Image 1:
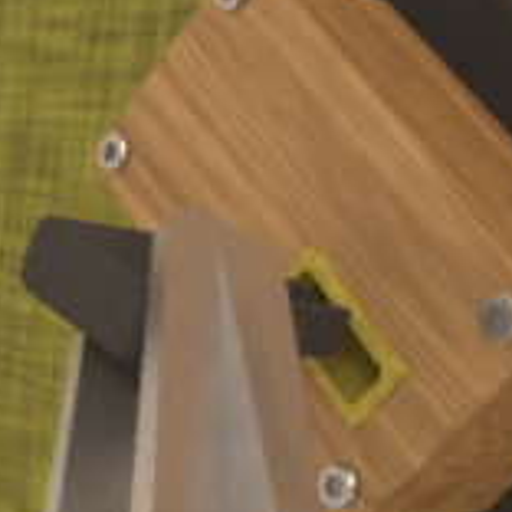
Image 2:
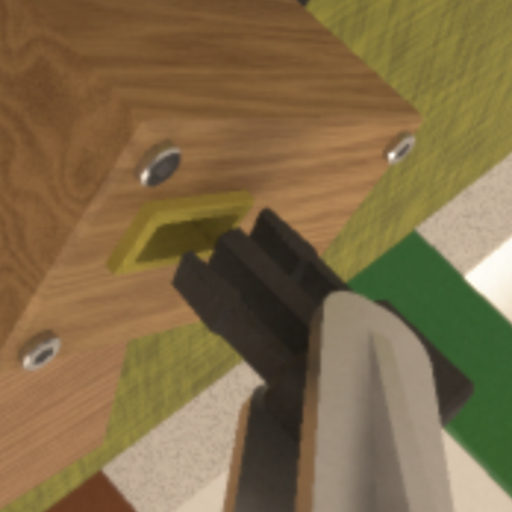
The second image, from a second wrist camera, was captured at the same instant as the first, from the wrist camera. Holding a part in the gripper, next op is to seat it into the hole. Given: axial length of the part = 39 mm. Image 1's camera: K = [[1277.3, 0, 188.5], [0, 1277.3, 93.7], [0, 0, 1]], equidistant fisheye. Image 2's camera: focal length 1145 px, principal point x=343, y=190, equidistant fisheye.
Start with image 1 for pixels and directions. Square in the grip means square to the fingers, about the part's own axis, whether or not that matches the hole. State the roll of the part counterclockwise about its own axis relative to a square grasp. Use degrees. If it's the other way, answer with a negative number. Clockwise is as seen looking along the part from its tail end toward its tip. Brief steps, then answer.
Across its tip, its midline runs from x=289, y=330 to x=307, y=285
Square in the fingers, that would run from x=283, y=324 to x=313, y=291
So it's rolled about 23° counterclockwise
Final answer: +23
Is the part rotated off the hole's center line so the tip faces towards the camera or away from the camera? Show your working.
If it were straight, the part would be seen about 38° from end-on
It's seen about 39° from end-on
Its tail end leans 39 - 38 = 1° away from the camera, so its tip points towards the camera
Final answer: Towards
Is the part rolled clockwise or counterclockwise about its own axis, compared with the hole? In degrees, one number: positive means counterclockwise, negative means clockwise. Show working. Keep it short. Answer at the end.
Across its tip, its midline runs from x=289, y=330 to x=307, y=285
Matched to the hole, that would run from x=283, y=324 to x=313, y=291
So it's rolled about 23° counterclockwise
Final answer: +23
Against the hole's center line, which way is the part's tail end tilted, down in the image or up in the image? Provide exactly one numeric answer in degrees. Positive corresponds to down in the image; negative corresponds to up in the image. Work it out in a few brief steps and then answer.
Tip at x=298, y=308
30 mm back along its center line: x=136, y=291
If it were straight, that would be at x=141, y=299
The difference has a component of 7.1 px up in the image
At about 8.5 px/mm, that's 7.1 / 8.5 = 0.8 mm
Its tail end leans asin(0.8 / 30) = 2° that way, so its tip points down in the image
Final answer: -2
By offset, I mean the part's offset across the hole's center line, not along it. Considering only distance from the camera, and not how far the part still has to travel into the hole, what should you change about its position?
Move it closer to the camera
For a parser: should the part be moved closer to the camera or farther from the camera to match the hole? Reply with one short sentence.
It should be moved closer to the camera.
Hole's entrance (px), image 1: x=327, y=336
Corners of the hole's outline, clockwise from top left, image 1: x=305, y=265, x=384, y=373, x=350, y=409, x=274, y=301
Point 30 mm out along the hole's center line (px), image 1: x=174, y=332
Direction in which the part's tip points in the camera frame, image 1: [0.69, 0.18, 0.70]
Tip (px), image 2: x=220, y=244
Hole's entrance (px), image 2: x=189, y=237
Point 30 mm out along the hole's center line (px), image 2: x=337, y=395
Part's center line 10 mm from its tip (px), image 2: x=268, y=293
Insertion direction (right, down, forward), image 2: [-0.68, -0.66, 0.32]
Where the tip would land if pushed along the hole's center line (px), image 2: x=210, y=234
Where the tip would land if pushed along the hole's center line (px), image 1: x=308, y=308
